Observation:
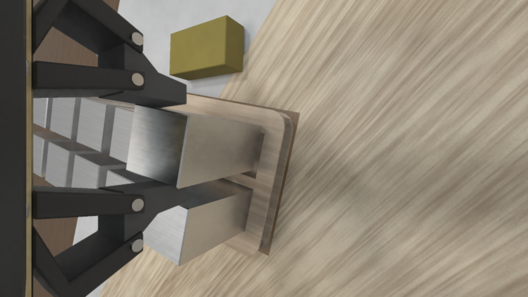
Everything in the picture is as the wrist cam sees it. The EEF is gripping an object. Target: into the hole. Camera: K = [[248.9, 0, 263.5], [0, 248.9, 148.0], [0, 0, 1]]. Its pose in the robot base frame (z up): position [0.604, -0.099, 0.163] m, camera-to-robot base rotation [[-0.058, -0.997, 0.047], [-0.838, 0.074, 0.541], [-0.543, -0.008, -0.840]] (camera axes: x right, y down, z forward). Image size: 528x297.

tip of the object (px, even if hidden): (238, 143)
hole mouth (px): (240, 151)
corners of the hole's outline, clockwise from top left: (226, 124), (264, 133), (255, 179), (219, 166)
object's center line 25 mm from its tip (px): (218, 143)
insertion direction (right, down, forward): [0.48, -0.01, 0.88]
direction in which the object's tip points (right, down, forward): [0.38, -0.02, 0.92]
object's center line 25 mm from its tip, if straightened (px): (215, 143)
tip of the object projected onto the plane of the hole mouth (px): (240, 143)
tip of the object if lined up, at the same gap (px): (238, 151)
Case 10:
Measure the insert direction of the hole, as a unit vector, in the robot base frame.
[0.02, 0.08, -1.00]
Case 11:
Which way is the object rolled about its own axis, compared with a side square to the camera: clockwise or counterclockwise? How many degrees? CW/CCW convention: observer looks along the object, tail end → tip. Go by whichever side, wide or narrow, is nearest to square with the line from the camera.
clockwise, 13°
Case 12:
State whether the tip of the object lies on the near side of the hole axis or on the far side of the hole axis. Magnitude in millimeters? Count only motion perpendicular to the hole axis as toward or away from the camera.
0.0 mm
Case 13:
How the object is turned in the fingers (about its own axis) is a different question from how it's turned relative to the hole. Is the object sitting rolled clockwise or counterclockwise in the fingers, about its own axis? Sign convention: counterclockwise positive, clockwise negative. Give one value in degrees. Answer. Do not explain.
-13
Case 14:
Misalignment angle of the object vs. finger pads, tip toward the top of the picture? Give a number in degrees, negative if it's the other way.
1
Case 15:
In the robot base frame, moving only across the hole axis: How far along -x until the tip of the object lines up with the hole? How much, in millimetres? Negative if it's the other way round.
5.6
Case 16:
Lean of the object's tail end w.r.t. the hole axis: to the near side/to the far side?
near side
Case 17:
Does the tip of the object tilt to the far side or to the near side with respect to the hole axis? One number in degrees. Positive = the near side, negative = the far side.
-6
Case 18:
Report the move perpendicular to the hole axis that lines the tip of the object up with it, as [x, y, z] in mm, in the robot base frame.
[-5.6, 0.3, -0.1]
